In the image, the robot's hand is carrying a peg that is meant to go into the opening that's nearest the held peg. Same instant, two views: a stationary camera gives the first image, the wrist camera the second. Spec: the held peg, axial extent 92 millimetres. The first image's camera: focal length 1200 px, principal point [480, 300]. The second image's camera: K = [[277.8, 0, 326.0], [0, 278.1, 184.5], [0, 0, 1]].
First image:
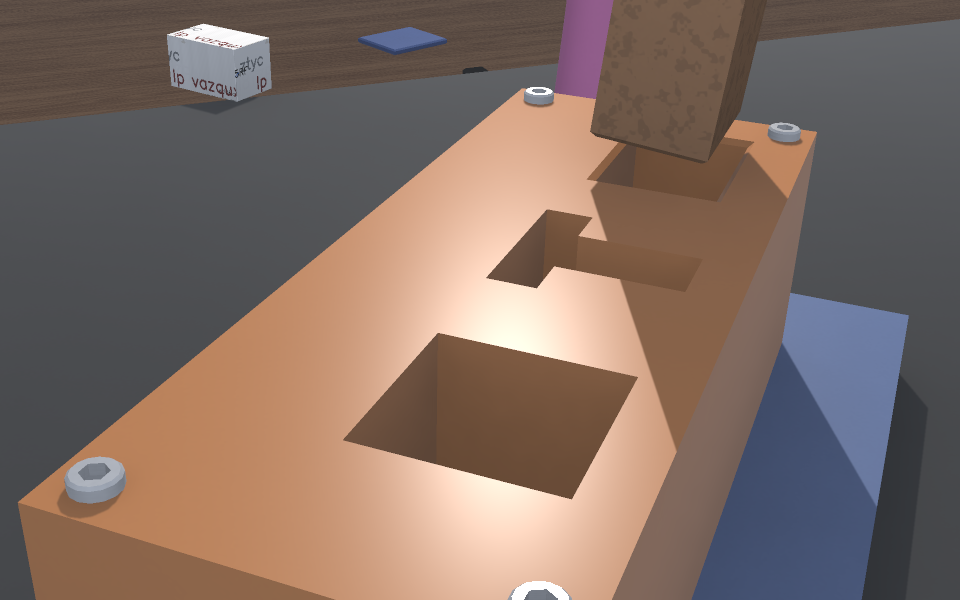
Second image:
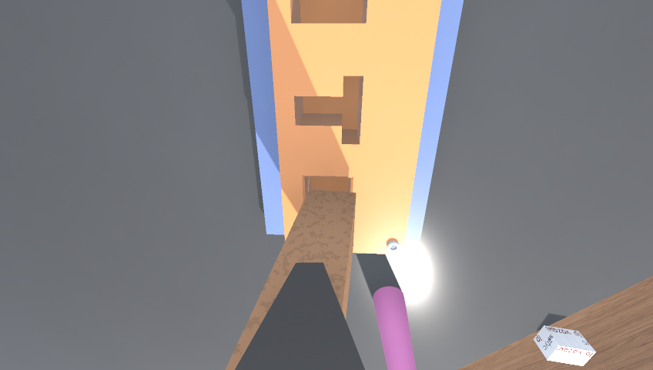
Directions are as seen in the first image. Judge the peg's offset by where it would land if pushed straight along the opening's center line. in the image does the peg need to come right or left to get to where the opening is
right
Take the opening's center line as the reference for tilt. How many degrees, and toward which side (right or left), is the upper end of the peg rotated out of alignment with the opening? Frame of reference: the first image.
6° to the right
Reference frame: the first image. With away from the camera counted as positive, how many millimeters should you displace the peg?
-3.6 mm
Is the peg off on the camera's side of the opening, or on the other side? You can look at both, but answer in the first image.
the other side
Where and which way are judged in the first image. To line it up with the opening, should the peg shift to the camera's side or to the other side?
the camera's side
